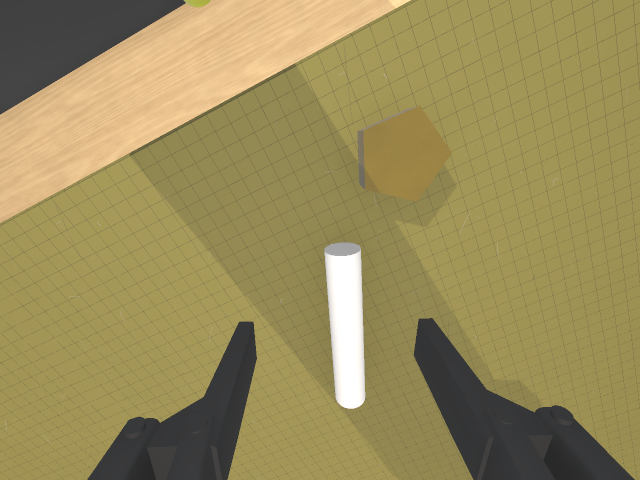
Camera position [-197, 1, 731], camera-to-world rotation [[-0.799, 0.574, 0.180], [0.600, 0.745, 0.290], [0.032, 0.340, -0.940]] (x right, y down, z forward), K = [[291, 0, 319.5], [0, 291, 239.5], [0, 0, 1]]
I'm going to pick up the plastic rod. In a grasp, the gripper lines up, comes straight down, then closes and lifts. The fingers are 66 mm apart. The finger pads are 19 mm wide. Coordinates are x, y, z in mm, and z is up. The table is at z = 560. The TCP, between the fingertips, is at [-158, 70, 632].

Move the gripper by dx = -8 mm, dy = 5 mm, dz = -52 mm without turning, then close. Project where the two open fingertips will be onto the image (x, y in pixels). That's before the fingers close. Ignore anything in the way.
[287, 278] and [402, 276]

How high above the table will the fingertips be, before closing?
20 mm

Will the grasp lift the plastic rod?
No

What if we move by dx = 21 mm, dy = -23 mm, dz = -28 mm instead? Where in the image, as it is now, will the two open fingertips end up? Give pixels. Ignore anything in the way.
[200, 294] and [335, 292]
